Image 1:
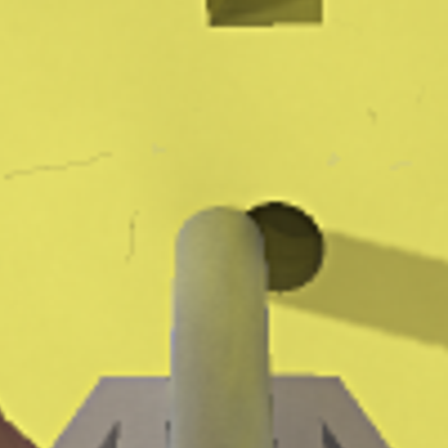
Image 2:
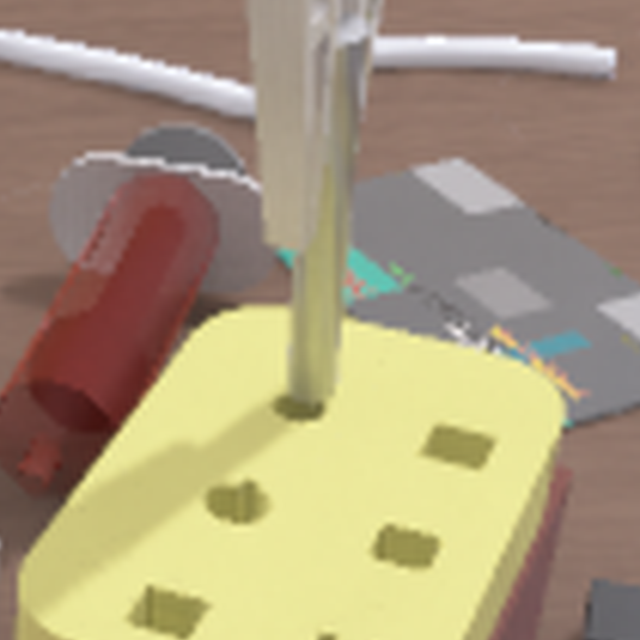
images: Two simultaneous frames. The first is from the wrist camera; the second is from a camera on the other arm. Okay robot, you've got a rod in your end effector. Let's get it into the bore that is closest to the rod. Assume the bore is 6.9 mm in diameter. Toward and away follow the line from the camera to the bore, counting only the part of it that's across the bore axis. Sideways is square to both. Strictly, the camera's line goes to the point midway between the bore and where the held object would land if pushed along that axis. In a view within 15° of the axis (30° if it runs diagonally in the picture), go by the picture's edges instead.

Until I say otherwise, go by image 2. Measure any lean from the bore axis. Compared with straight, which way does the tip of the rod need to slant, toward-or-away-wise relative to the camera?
Toward the camera
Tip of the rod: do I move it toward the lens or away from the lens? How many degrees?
Toward the lens, 8°
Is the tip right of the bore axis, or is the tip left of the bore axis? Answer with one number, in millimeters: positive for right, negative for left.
1
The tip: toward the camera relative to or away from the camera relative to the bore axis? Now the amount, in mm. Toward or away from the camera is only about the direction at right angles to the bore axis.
Away, 4 mm
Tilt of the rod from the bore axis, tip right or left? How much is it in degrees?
Right, 2°
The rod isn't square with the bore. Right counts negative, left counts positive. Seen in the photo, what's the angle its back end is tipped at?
2°
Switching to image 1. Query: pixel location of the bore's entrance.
(277, 247)
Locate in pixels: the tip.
(219, 249)
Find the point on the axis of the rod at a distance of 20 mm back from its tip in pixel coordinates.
(220, 347)
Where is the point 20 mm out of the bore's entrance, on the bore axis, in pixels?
(239, 347)
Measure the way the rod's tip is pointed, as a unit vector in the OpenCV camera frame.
[-0.02, -0.31, 0.95]
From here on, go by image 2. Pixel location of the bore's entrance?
(299, 407)
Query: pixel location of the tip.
(310, 387)
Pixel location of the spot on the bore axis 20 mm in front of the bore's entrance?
(316, 265)
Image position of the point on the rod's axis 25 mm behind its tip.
(323, 223)
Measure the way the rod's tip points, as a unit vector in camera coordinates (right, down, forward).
[0.04, 0.67, 0.74]
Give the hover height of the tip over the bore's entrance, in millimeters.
1 mm
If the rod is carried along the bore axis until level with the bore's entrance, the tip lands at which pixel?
(310, 391)
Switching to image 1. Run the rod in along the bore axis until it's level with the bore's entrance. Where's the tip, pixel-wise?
(220, 246)
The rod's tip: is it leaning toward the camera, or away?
away
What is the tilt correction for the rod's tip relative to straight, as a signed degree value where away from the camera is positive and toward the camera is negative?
-3°
